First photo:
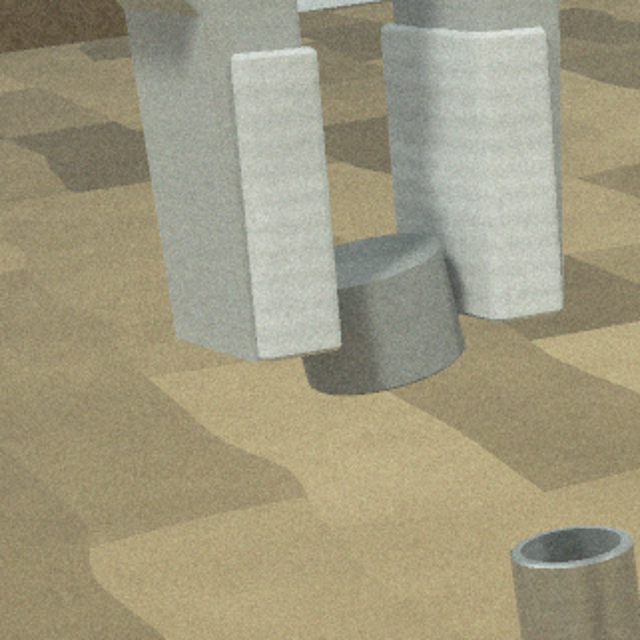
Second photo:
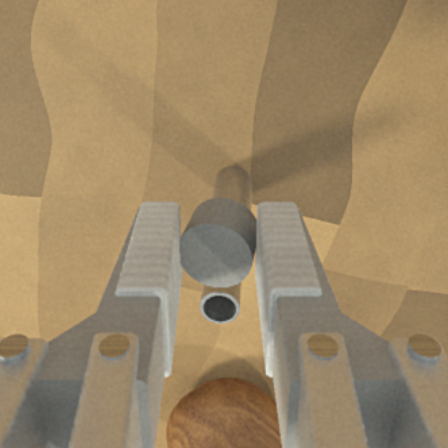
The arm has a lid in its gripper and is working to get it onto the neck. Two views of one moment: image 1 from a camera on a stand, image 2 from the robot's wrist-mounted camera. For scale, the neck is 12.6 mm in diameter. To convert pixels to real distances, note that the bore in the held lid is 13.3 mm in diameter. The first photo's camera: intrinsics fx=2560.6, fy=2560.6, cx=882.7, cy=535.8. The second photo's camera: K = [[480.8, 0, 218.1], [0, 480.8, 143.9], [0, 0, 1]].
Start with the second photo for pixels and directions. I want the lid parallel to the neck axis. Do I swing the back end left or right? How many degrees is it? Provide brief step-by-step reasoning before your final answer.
Leading end at (224, 227)
10 mm back along its center line: (216, 250)
If it were straight, that would be at (221, 250)
The difference has a component of 5.5 px left
At about 4.22 px/mm, that's 5.5 / 4.22 = 1.3 mm
Its back end leans asin(1.3 / 10) = 7° that way, so its leading end points right
Answer: 7° right

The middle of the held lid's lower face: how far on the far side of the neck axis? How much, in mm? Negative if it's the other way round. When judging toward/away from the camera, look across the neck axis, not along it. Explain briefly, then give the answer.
The second photo: leading end at (224, 227), neck at (219, 308)
The first photo: leading end at (388, 365), neck at (571, 544)
Let g be the gap along the axis, d the offset away from the second photo's camera, and s the offset to the right in the second photo
s ≈ -1.1 mm
In the second photo it looks -19.6 mm out along the axis: 0.67 g + 0.74 d = -19.6
In the first photo it looks 22.6 mm out along the axis: 0.95 g - 0.29 d + 0.14 s = 22.6
Solving: g = 12.4 mm, d = -37.7 mm
Answer: -37.7

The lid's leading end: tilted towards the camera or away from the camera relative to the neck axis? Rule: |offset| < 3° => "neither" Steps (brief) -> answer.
If it were straight, the lid would be seen about 33° from end-on
It's seen about 35° from end-on
Its back end leans 35 - 33 = 2° away from the camera, so its leading end points towards the camera
Answer: neither
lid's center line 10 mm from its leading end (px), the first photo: (365, 281)
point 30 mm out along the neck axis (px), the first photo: (534, 258)
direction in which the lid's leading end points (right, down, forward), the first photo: [0.17, 0.90, 0.41]
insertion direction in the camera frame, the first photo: [0.08, 0.94, 0.33]
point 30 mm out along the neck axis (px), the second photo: (210, 392)
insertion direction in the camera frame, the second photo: [0.08, -0.39, 0.92]
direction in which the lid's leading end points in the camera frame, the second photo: [0.21, -0.39, 0.90]
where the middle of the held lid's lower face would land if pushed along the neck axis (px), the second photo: (227, 202)
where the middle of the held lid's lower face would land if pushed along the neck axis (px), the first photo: (403, 471)

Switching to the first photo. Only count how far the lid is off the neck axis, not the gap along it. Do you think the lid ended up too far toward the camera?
No

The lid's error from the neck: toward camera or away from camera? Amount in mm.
Away from camera, 34.1 mm.
